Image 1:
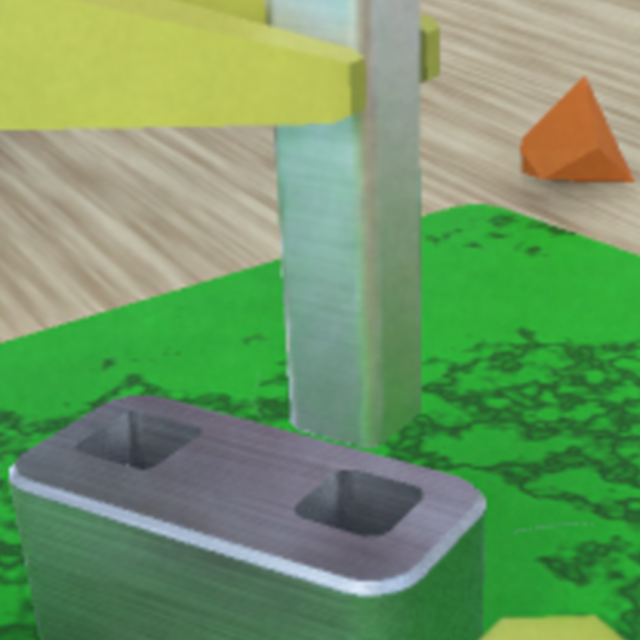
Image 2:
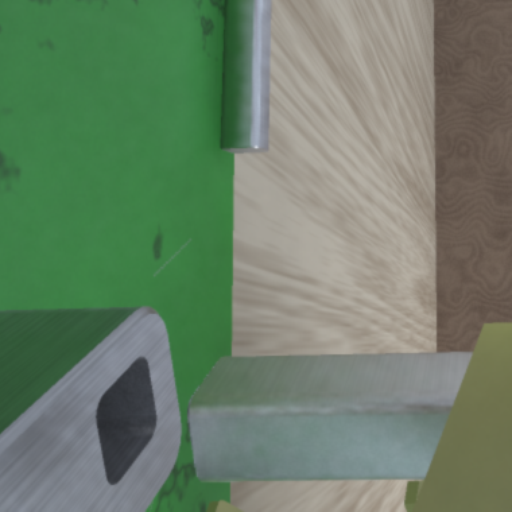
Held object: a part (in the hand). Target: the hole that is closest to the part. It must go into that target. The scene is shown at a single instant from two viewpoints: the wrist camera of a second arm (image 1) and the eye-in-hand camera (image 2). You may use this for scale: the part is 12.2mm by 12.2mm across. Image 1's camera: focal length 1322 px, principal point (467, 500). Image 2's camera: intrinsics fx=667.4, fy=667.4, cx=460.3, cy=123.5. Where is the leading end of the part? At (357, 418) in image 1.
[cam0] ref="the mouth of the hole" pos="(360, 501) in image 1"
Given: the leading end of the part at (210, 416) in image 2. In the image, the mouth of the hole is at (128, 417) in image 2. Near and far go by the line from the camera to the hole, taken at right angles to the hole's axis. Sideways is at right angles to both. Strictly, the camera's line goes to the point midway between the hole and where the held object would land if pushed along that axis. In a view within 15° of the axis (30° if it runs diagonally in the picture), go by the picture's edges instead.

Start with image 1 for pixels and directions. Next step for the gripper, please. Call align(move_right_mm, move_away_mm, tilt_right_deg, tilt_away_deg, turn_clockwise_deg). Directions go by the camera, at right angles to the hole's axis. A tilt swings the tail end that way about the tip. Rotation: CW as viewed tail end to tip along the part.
align(0.0, 0.0, 0, 0, 0)
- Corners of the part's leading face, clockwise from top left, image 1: (288, 427), (341, 388), (424, 408), (375, 450)
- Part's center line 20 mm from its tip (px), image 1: (352, 252)
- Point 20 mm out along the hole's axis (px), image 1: (355, 348)
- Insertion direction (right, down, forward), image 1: [-0.01, 0.86, 0.52]
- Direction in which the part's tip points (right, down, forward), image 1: [-0.01, 0.85, 0.52]
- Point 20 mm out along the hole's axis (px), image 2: (275, 415)
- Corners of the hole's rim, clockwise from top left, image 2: (146, 349), (159, 428), (109, 494), (92, 404)
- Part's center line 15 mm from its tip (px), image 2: (321, 414)
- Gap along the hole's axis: 11.2 mm
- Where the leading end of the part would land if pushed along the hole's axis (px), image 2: (128, 417)
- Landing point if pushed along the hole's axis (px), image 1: (360, 501)
